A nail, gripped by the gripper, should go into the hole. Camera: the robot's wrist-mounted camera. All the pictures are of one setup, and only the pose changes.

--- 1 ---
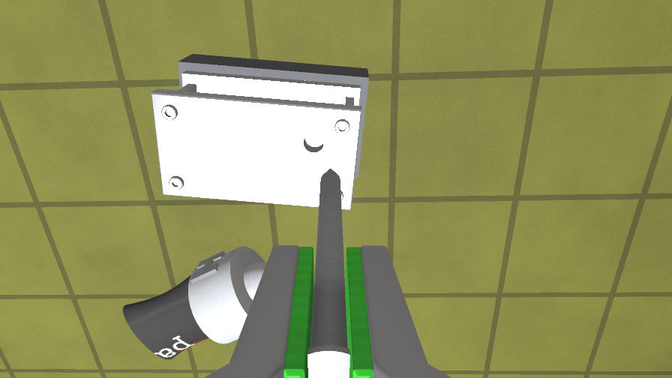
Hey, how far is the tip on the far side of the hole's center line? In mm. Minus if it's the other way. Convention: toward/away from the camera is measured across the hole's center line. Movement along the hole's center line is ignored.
3.6

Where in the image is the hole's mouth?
[313, 143]

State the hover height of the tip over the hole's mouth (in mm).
9.8 mm

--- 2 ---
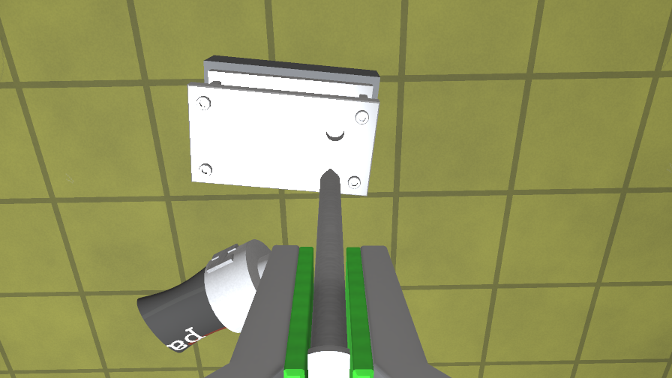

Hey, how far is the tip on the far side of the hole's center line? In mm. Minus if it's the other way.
4.2

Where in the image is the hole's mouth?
[335, 132]

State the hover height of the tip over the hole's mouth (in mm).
23.9 mm
